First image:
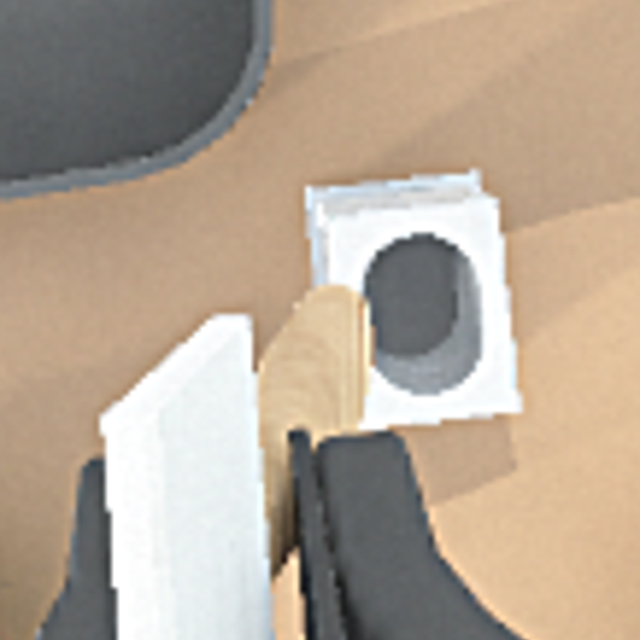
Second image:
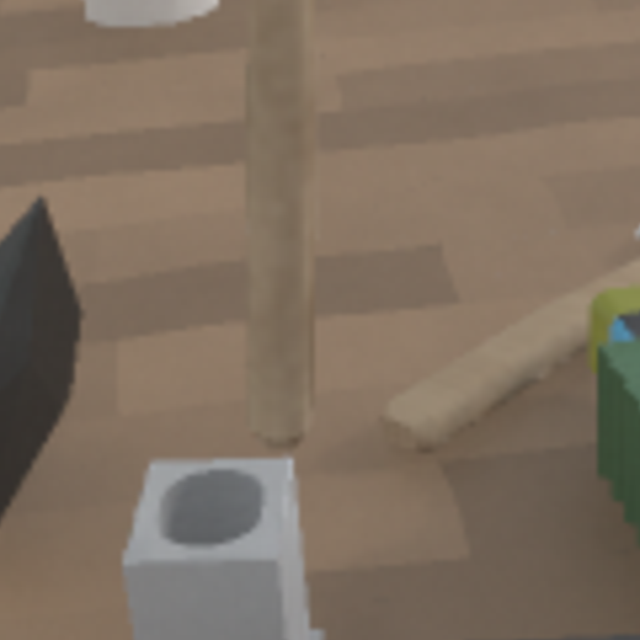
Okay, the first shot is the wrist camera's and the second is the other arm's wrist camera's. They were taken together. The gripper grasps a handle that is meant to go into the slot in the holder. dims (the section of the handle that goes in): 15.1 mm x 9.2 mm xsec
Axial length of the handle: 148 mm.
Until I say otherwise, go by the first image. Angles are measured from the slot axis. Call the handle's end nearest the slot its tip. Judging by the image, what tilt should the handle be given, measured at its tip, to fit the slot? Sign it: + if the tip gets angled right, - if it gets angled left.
-5°
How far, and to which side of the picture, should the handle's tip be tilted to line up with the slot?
5° to the left
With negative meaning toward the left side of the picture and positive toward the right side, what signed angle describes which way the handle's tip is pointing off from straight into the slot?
+5°
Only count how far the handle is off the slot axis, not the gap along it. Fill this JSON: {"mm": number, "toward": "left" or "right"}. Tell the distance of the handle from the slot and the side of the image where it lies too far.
{"mm": 12.0, "toward": "left"}
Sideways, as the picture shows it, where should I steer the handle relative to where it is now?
Further right
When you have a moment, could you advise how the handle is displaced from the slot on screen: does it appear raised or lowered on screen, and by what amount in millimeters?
Lowered, 1.6 mm
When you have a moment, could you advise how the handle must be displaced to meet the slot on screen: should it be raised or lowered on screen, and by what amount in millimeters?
Raised, 1.6 mm
